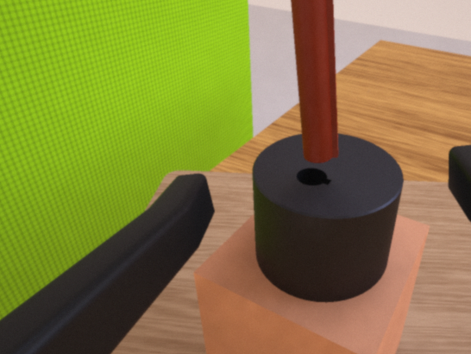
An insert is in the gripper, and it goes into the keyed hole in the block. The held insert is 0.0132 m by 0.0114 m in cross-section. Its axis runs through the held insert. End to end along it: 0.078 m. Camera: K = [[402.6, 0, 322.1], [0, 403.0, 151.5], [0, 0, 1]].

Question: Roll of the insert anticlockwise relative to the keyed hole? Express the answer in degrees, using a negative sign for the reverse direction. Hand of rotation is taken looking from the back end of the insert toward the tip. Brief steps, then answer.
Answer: Across its tip, its midline runs from (302, 156) to (334, 156)
Matched to the keyed hole, that would run from (304, 153) to (333, 159)
So it's rolled about 22° anticlockwise
Answer: 22
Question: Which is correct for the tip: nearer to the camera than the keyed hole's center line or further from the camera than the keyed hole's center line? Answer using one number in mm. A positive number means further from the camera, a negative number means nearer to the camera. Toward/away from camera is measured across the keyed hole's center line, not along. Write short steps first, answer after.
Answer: Tip at (318, 156), keyed hole at (311, 176)
Gap along the axis ≈ 9.3 mm
Pushed straight in, it lands at (317, 176)
Its miss has a component of 0.7 px further from the camera
Scale that way ≈ 1.46 px/mm
Offset = 0.7 / 1.46 = 0.5 mm
Answer: 0.5
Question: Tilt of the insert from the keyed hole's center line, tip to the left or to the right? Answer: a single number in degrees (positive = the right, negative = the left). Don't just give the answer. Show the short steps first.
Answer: Tip at (318, 156)
50 mm back along its center line: (310, 20)
If it were straight, that would be at (326, 22)
The difference has a component of 16.5 px to the left
At about 3.14 px/mm, that's 16.5 / 3.14 = 5.3 mm
Its back end leans asin(5.3 / 50) = 6° that way, so its tip points to the right
Answer: 6
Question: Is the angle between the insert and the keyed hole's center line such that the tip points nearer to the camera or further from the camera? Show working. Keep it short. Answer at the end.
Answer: If it were straight, the insert would be seen about 58° from end-on
It's seen about 60° from end-on
Its back end leans 60 - 58 = 2° further from the camera, so its tip points nearer to the camera
Answer: nearer
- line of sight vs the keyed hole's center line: 55 degrees
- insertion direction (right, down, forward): [-0.06, 0.85, 0.52]
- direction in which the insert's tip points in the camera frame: [0.05, 0.87, 0.49]
